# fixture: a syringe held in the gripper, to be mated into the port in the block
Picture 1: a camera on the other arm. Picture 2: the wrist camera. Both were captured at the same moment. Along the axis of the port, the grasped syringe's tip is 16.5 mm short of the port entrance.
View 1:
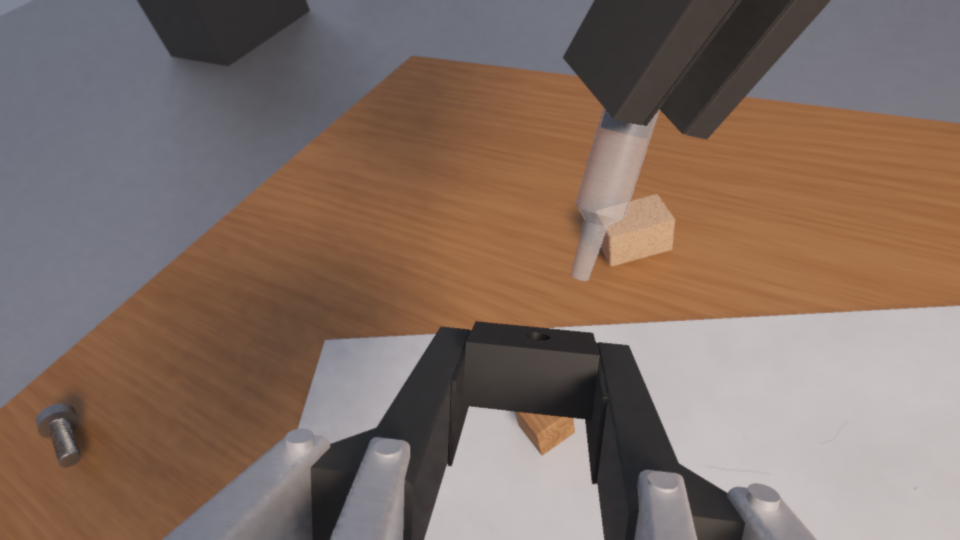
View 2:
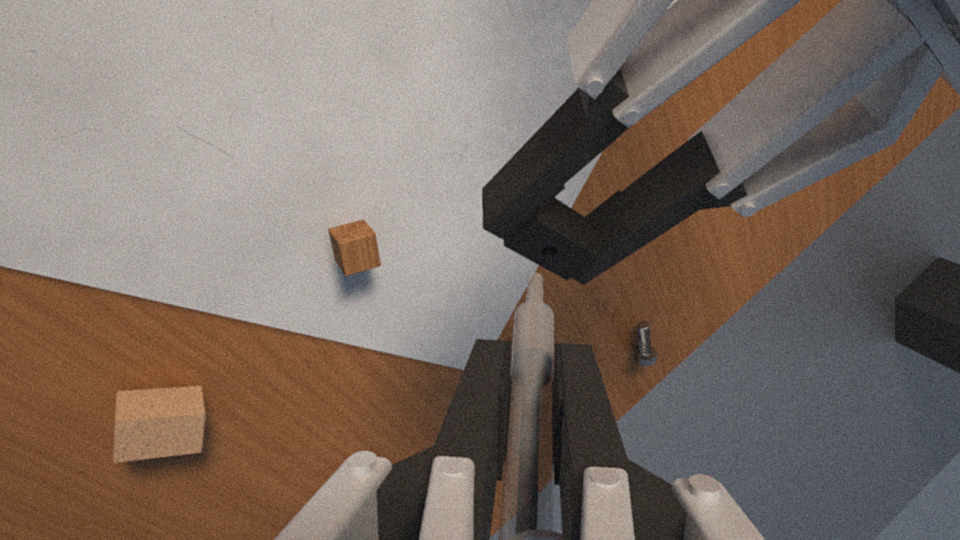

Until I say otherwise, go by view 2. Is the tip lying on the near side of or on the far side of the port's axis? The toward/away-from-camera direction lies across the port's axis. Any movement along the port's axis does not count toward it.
near side
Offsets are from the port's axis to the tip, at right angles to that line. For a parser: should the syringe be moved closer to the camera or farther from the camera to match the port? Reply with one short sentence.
It should be moved farther from the camera.
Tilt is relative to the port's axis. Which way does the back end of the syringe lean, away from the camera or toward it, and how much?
Toward the camera, 12 degrees.
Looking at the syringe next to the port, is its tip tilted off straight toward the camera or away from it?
Its tip is tilted off away from the camera.
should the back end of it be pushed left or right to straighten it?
right
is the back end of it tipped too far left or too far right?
left
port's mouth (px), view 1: [538, 336]
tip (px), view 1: [579, 276]
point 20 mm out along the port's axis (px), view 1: [545, 258]
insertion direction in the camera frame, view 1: [-0.06, 0.98, 0.20]
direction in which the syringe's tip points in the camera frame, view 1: [-0.22, 0.92, 0.33]
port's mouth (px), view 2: [549, 251]
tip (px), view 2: [535, 277]
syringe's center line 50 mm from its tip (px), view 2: [530, 403]
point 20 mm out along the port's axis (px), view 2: [552, 298]
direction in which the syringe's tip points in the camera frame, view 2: [0.10, -0.65, 0.75]
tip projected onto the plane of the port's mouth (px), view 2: [534, 240]
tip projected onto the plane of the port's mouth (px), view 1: [572, 341]
